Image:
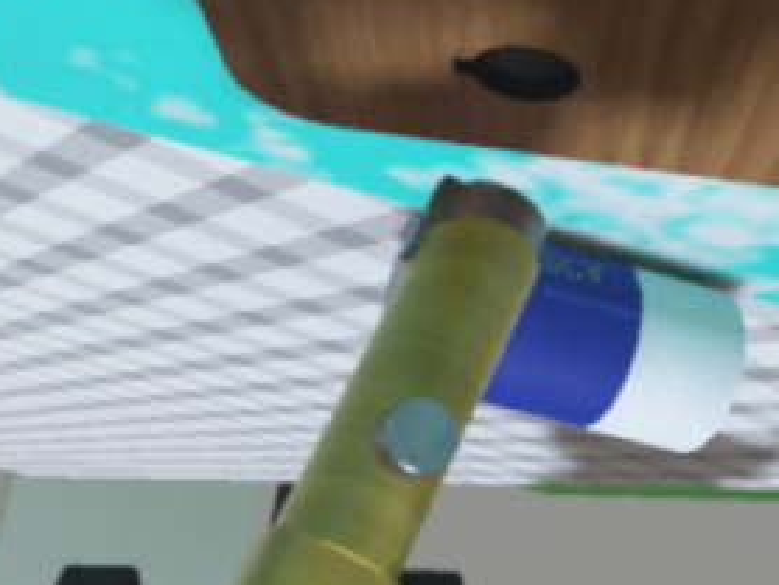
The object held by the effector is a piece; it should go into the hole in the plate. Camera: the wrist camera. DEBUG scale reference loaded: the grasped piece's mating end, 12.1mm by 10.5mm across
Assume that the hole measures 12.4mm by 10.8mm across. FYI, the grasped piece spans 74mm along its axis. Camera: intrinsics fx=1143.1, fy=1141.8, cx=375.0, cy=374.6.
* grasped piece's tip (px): [499, 212]
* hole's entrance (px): [524, 75]
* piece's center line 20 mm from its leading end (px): [419, 377]
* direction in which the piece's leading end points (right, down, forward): [0.42, -0.83, 0.37]
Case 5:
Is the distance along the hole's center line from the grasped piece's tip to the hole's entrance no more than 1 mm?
no
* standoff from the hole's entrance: 12.8 mm
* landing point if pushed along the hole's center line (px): [520, 96]
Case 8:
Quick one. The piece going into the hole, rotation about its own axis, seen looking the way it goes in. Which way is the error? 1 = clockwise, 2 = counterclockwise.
1
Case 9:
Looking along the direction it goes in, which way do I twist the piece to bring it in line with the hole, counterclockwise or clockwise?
Twist it 21° counterclockwise.
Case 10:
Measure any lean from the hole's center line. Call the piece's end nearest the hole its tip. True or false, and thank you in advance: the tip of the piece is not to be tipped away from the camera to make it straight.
True
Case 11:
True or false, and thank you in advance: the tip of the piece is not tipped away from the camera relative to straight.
False
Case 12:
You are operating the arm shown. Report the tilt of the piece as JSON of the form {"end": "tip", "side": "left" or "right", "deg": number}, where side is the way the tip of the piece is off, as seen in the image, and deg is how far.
{"end": "tip", "side": "right", "deg": 14}
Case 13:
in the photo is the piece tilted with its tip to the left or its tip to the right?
right
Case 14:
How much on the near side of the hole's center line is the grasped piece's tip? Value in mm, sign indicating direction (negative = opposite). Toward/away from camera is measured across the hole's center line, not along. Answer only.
-4.6
